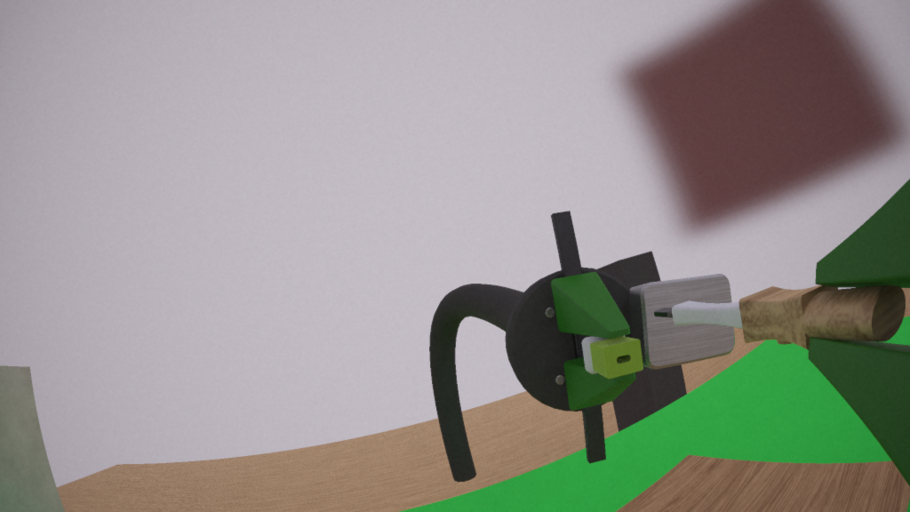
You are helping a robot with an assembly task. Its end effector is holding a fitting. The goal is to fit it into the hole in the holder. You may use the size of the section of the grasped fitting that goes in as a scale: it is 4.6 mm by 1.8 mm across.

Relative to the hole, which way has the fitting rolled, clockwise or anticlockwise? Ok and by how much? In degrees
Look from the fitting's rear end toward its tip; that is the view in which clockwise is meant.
Anticlockwise, 2.7°
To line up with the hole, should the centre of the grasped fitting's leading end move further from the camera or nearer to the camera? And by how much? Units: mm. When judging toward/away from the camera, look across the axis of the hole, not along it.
Nearer, 0.5 mm
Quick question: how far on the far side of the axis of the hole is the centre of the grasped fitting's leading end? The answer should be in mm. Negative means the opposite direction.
0.5
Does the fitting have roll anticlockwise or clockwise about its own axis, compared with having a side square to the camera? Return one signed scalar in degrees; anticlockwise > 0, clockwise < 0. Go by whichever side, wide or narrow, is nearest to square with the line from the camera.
16.2
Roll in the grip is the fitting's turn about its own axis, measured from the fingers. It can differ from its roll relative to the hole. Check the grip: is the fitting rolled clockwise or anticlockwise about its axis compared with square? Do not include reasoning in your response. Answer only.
Anticlockwise
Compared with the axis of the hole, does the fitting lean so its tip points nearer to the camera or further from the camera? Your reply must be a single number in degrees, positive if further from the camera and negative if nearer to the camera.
1.0
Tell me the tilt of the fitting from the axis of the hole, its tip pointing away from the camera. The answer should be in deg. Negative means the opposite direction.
1.0
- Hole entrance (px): (623, 359)
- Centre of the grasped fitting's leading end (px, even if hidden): (659, 312)
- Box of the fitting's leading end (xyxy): [654, 308, 664, 315]
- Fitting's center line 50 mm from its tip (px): (773, 314)
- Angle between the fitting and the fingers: 6.6°
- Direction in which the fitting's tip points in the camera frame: [0.09, 0.13, 0.99]
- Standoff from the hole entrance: 18.2 mm
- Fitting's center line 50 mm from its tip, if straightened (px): (777, 313)
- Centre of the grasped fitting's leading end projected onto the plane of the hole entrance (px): (635, 311)
